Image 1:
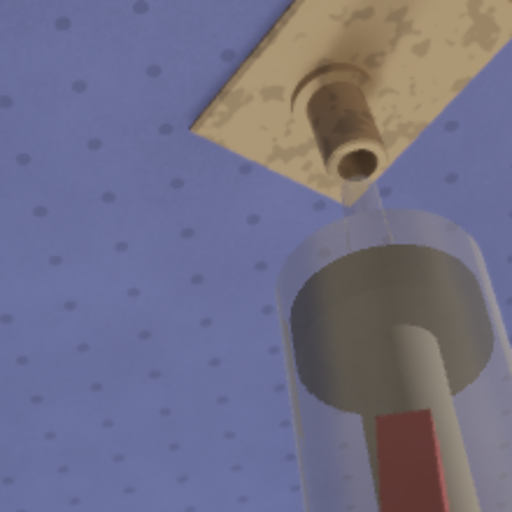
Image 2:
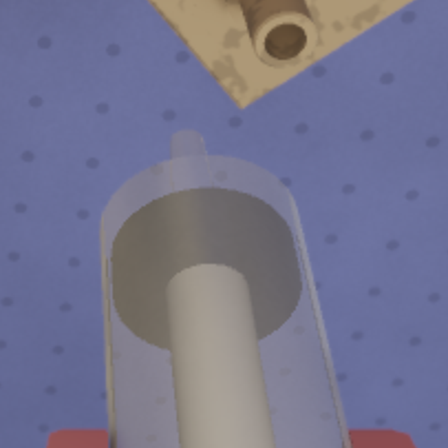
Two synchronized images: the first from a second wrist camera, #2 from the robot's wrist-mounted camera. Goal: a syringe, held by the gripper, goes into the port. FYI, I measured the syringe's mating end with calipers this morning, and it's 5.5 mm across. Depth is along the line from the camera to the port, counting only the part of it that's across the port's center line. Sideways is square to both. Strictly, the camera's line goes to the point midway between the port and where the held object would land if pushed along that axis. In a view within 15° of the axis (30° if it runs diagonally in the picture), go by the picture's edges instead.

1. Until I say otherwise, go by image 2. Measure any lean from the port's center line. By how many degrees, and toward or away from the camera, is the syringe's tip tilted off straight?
5 degrees, toward the camera.
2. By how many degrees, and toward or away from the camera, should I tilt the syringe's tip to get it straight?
5 degrees, away from the camera.
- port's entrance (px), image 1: (358, 165)
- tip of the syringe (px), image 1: (358, 189)
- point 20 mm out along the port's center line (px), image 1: (394, 261)
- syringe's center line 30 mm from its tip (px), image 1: (400, 380)
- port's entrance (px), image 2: (285, 41)
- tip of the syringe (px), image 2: (186, 142)
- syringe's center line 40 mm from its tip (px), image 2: (219, 389)
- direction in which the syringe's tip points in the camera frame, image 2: [0.04, -0.66, 0.75]
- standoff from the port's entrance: 22 mm
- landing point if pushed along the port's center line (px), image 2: (171, 57)
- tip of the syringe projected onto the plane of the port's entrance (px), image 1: (319, 84)
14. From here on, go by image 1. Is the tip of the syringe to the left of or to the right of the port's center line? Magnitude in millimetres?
left, 1 mm
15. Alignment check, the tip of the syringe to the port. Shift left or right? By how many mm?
right, 1 mm
